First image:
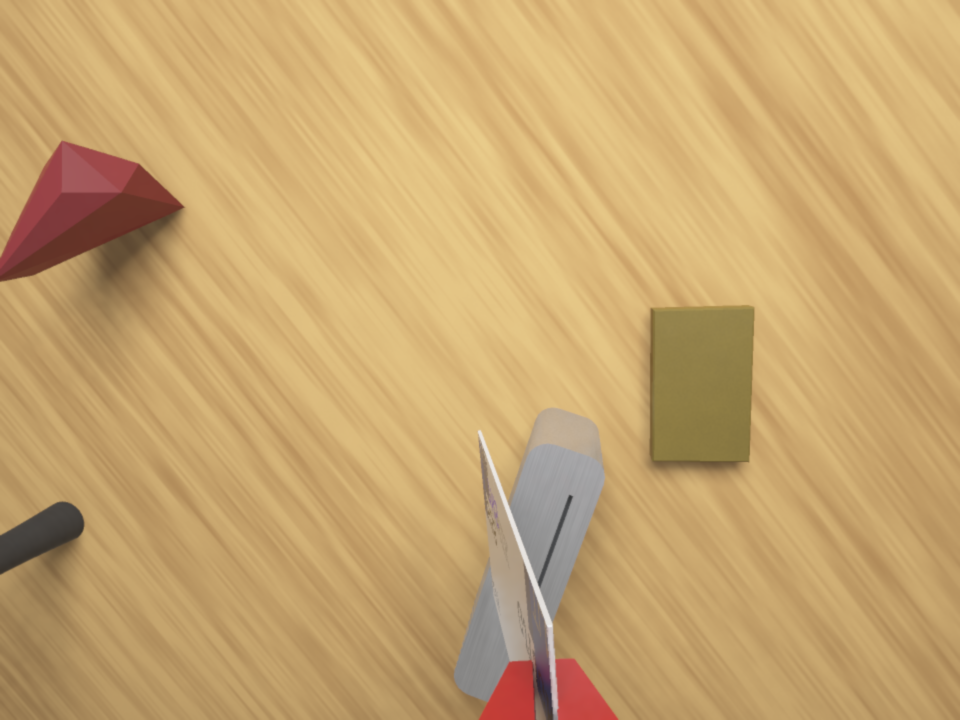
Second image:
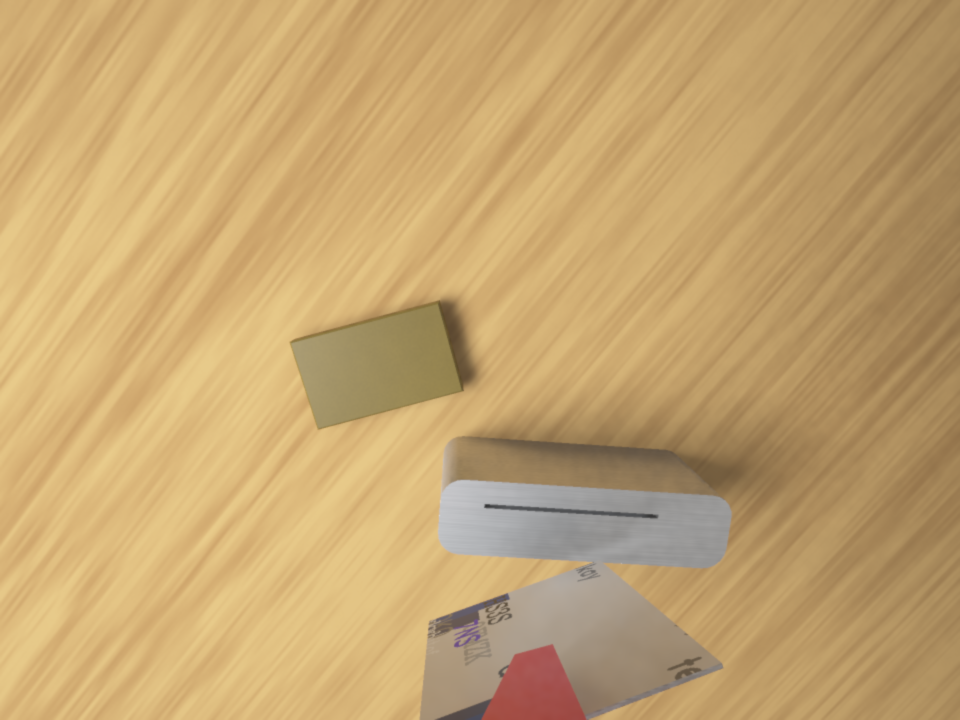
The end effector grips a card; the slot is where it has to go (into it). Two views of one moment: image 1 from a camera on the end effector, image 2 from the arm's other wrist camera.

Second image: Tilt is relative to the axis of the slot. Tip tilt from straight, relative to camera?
16° away from the camera.

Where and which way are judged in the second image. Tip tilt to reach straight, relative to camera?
16° toward the camera.

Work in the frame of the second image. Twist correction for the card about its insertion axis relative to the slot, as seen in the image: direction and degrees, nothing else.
clockwise 22°

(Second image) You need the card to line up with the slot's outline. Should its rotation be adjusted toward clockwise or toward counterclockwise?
It should be adjusted toward clockwise.

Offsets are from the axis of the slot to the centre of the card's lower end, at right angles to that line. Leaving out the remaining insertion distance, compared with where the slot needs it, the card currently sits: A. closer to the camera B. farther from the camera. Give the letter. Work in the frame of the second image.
B

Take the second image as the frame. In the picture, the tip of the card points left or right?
left

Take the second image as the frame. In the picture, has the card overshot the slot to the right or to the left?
It has overshot to the left.

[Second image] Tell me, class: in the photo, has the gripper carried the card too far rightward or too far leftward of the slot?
It has carried it too far leftward.

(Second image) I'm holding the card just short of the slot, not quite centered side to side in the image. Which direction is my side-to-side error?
Leftward.
